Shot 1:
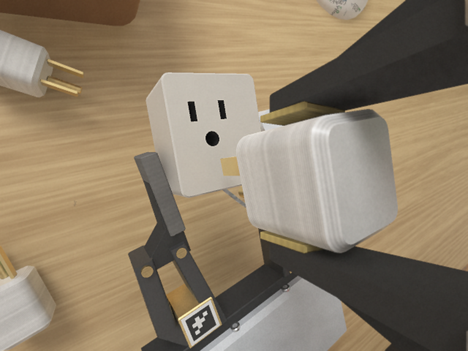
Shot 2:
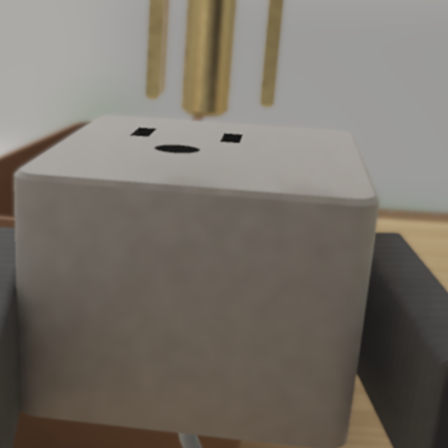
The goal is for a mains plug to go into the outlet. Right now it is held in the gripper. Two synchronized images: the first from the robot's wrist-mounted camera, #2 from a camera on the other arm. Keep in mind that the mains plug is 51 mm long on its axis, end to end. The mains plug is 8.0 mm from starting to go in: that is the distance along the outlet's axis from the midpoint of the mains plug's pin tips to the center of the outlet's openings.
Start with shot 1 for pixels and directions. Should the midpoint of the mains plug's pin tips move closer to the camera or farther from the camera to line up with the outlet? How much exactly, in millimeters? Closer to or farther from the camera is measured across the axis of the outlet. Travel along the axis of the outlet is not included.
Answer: Closer, 4 mm
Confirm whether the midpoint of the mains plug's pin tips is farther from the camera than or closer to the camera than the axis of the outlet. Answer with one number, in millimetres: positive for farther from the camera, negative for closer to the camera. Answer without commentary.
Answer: 4
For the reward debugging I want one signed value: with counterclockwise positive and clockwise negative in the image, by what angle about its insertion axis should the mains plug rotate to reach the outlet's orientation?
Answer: -2°
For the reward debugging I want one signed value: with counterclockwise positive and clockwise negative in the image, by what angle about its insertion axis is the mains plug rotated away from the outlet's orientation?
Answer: 2°
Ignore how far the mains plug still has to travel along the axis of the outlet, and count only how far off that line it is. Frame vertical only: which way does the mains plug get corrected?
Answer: Toward the top
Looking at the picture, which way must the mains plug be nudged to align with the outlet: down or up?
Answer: Up
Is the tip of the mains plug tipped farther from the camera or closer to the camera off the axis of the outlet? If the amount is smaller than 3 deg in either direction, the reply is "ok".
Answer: ok
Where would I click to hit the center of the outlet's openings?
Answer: [210, 123]
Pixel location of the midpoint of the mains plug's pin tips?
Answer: [240, 176]
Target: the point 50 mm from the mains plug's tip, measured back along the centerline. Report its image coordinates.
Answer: [363, 177]
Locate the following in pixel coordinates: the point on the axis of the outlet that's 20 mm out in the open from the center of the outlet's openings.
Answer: [235, 112]
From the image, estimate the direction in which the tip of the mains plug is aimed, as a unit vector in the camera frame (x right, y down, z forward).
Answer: [-0.50, 0.00, 0.87]
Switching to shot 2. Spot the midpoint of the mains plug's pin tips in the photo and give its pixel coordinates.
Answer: [207, 106]
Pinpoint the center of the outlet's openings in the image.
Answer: [182, 141]
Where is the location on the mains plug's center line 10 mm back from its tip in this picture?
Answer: [214, 8]
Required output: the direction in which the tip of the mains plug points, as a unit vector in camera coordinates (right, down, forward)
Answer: [-0.05, 0.94, 0.34]
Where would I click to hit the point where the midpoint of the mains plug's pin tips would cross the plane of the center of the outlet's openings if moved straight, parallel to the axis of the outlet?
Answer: [203, 178]
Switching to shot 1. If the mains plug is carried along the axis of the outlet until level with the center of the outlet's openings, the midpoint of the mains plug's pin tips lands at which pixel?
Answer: [230, 176]
